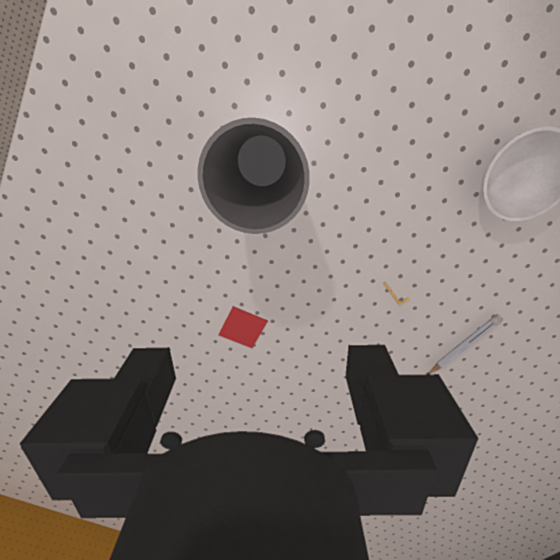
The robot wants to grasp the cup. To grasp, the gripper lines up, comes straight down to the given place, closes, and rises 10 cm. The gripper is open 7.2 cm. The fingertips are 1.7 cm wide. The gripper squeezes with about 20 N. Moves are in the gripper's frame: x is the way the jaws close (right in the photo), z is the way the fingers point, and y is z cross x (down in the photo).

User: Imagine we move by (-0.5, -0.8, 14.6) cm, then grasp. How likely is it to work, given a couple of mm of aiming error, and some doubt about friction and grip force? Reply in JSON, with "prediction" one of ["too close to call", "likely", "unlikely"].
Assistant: {"prediction": "unlikely"}
